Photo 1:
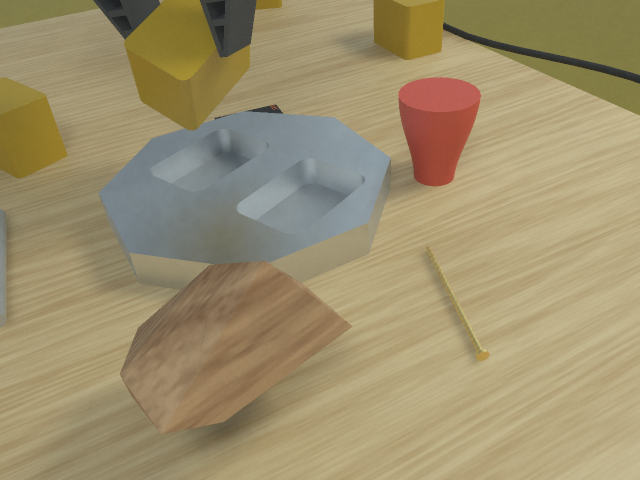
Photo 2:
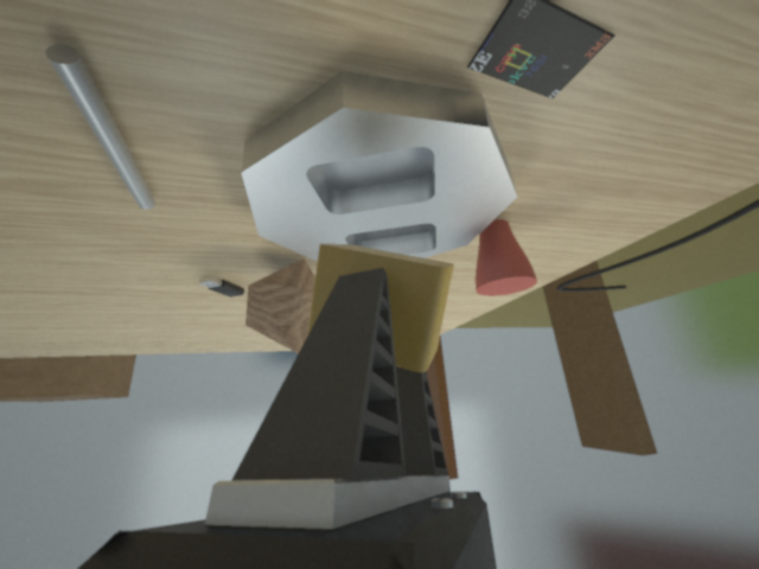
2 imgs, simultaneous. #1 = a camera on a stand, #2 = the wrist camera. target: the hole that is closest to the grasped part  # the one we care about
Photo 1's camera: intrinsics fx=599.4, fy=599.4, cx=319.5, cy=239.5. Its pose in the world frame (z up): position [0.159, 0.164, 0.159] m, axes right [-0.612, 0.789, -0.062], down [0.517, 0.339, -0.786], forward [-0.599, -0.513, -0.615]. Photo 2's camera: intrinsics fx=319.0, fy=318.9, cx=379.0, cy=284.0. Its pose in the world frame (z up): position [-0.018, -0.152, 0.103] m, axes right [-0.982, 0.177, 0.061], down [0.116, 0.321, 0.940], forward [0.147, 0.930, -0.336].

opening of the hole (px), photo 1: [210, 157]
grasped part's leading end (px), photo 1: [196, 80]
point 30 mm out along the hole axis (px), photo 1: [198, 99]
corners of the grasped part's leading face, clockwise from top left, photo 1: [198, 31], [253, 63], [193, 133], [136, 98]
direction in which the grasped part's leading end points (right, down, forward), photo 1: [-0.11, 0.37, 0.92]
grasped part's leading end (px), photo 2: [390, 254]
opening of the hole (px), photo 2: [374, 185]
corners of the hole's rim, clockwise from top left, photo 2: [300, 167], [434, 143], [435, 200], [330, 216]
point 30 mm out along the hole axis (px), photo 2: [378, 248]
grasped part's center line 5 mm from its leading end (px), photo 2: [387, 267]
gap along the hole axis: 35.8 mm
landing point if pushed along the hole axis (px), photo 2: [383, 175]
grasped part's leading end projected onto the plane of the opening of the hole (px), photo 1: [210, 150]
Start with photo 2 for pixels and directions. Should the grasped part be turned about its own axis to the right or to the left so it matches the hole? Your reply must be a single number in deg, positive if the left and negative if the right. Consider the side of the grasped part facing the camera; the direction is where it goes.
-7
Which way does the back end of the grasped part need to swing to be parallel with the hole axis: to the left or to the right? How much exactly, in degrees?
right, 14°
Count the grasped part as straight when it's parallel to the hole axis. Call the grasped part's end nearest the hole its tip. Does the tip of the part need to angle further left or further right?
Further left
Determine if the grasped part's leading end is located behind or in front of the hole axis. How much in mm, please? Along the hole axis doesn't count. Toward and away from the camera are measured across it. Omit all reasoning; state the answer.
in front, 6.0 mm
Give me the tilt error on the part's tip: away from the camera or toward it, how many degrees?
Toward the camera, 29°
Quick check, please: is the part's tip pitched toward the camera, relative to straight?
Yes
